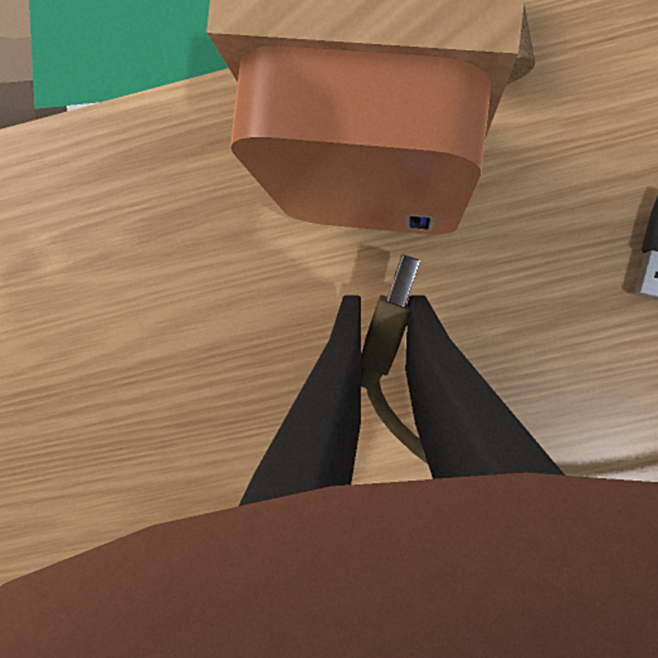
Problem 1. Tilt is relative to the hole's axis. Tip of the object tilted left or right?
Right
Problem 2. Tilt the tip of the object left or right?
Left
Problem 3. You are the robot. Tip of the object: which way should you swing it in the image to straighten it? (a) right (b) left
b
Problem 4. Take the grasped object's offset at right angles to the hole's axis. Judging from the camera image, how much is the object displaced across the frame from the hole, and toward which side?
1.2 mm toward the left
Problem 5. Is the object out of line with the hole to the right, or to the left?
left
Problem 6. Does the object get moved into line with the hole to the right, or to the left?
right
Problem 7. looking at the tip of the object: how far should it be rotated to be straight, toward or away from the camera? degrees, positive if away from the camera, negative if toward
+11°
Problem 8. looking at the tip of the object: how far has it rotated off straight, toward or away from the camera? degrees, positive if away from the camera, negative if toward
-11°
